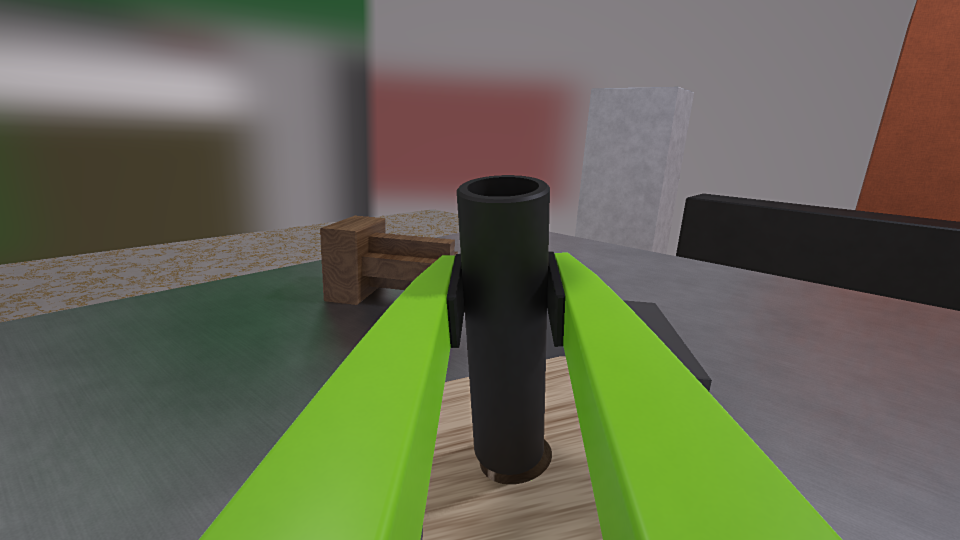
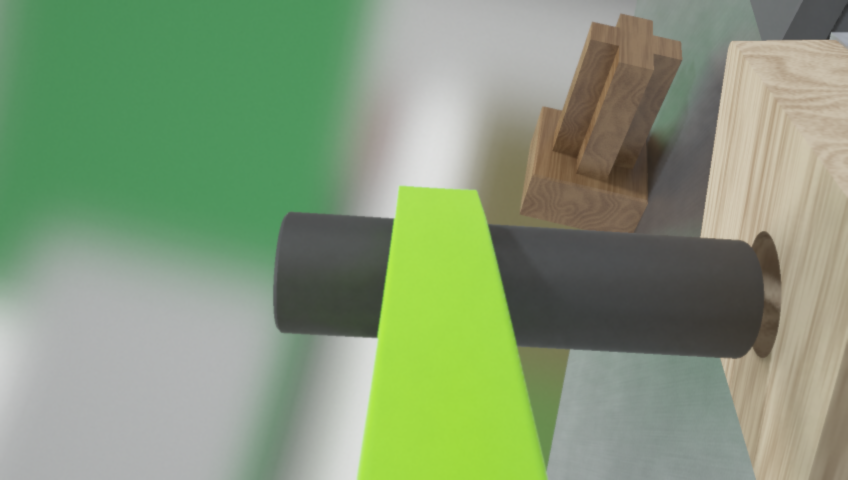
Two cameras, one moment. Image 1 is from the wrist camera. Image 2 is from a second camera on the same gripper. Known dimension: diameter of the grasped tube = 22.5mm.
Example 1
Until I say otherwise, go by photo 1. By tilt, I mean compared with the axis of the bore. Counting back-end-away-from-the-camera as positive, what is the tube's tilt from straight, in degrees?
-8 degrees

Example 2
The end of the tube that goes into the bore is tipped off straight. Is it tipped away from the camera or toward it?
away
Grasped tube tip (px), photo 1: (508, 445)
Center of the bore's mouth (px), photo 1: (515, 456)
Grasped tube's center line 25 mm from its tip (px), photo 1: (507, 384)
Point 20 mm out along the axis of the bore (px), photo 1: (505, 404)
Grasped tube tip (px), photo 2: (735, 298)
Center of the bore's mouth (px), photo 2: (761, 294)
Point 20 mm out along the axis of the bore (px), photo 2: (651, 290)
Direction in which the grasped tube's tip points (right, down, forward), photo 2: [1.00, 0.06, 0.04]
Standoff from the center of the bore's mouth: 4.5 mm
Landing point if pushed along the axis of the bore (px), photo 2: (760, 299)
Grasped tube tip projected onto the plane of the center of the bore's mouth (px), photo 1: (511, 456)
